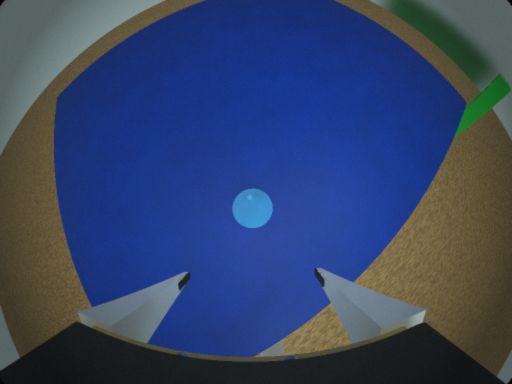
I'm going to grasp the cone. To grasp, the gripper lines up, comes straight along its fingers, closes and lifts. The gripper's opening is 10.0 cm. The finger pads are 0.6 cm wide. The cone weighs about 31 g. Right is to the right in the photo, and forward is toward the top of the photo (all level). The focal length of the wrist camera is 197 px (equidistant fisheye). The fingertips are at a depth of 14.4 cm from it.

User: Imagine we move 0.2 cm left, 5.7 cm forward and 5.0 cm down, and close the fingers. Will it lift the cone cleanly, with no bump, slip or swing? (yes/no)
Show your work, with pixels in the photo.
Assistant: Open fingertips: (206, 216) and (298, 212)
Their height above the table: 2.5 cm
Way in: clear.
The fingers overlap it by 0.6 cm from their tips.
They meet a corner or a slope.
That's too steep for friction to hold.
Answer: no

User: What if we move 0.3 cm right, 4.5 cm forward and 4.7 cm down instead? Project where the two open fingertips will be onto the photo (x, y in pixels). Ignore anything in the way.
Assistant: (209, 227) and (304, 223)

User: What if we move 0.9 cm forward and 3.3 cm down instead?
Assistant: (202, 262) and (305, 258)

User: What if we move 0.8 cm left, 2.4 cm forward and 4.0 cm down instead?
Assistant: (196, 246) and (295, 243)

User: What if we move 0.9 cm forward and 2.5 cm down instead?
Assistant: (199, 262) and (307, 259)

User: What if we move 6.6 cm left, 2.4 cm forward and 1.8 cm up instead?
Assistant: (116, 239) and (227, 242)

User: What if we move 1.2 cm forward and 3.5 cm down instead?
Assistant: (202, 258) and (305, 255)

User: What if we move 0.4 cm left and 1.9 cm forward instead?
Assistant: (185, 251) and (308, 247)
